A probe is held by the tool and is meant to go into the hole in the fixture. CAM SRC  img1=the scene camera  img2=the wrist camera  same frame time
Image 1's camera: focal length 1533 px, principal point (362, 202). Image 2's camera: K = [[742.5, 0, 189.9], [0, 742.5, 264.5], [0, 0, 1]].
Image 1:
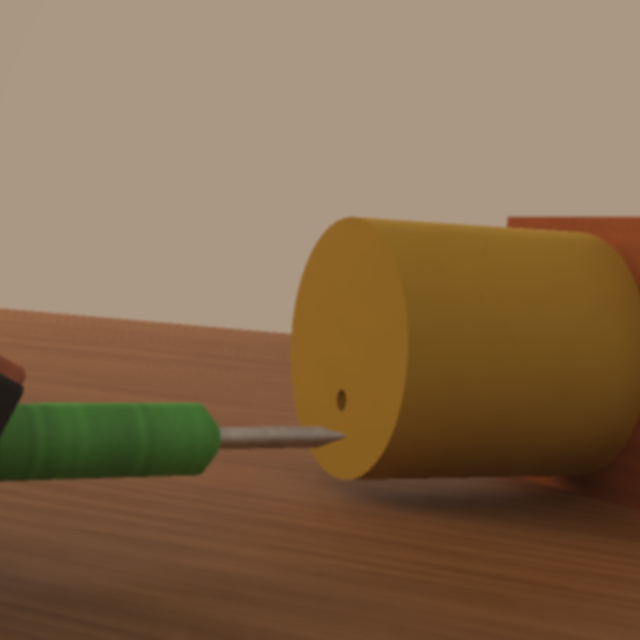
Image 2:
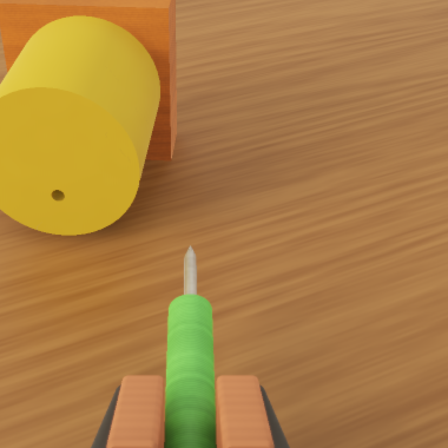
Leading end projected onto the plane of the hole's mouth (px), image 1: (450, 435)
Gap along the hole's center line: 14 mm
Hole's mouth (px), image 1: (341, 400)
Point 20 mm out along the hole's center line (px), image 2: (34, 254)
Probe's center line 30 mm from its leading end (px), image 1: (90, 440)
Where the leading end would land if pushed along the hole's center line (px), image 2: (195, 206)
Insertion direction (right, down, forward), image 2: [0.08, -0.63, 0.78]
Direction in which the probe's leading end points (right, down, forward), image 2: [0.00, -0.63, 0.78]
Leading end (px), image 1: (344, 436)
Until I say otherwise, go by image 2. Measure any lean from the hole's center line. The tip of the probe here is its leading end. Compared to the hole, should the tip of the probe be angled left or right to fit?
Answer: Right.
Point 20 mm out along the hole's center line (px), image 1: (199, 399)
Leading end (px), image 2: (190, 246)
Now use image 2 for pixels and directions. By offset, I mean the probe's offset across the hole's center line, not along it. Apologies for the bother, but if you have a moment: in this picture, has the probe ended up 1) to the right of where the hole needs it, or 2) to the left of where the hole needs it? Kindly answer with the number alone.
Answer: 1
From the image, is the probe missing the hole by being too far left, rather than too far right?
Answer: No
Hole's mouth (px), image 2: (58, 195)
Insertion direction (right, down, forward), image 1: [0.89, 0.07, 0.45]
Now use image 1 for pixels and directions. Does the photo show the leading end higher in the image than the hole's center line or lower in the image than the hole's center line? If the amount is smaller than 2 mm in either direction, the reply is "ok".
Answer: Lower
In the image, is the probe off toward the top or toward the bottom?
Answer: Bottom
